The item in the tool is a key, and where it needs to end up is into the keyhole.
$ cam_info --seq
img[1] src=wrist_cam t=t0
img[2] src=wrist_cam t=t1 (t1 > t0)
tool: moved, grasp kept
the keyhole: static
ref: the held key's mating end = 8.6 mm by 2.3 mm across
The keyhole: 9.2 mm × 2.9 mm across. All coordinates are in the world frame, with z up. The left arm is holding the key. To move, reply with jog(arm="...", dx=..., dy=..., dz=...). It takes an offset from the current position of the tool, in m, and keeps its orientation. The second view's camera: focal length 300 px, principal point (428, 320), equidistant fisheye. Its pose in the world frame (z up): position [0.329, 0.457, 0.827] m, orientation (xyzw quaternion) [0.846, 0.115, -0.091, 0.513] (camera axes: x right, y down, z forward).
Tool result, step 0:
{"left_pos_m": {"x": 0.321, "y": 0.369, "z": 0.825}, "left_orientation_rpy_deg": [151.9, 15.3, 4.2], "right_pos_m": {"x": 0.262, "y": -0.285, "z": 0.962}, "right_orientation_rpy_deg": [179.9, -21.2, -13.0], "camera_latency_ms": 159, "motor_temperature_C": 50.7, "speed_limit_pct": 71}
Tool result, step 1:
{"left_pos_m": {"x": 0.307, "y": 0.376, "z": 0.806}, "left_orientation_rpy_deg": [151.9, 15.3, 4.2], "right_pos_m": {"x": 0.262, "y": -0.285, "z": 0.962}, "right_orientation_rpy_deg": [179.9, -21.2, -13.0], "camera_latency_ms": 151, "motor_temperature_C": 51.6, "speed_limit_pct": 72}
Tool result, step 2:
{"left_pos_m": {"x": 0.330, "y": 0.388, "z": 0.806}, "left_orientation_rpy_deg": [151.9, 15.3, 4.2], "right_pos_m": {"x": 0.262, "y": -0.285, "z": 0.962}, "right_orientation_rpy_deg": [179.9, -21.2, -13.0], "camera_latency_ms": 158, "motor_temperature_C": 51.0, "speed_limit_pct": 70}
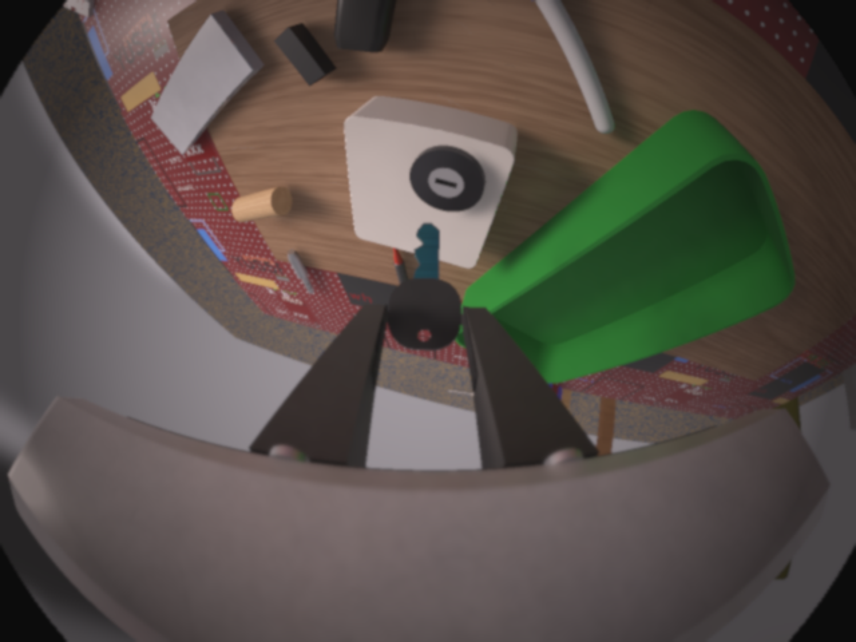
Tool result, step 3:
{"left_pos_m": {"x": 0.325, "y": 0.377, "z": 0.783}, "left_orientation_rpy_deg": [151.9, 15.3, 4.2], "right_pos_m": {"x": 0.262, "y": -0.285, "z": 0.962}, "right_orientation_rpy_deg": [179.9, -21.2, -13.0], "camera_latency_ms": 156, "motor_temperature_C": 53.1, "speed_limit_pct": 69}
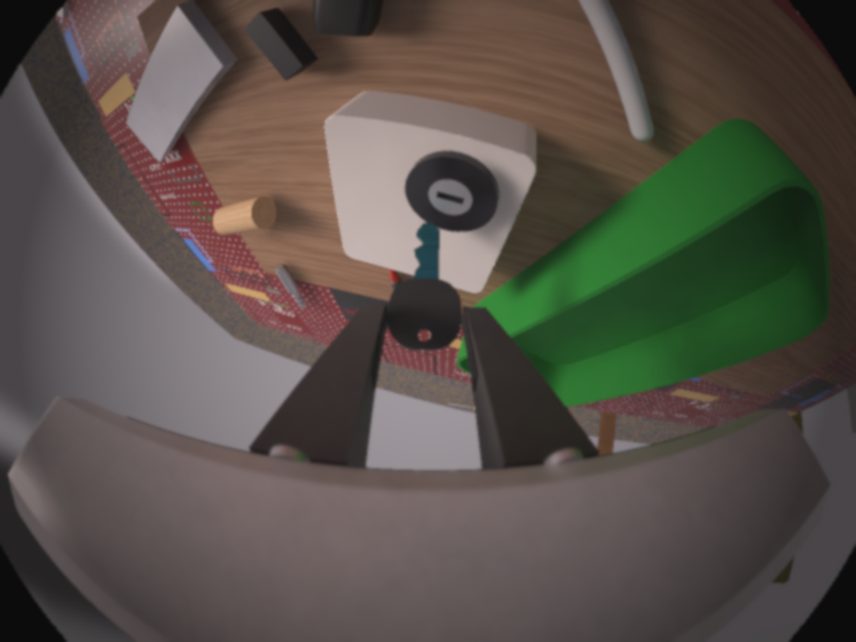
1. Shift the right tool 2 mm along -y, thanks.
jog(arm="right", dx=0.000, dy=-0.002, dz=0.000)
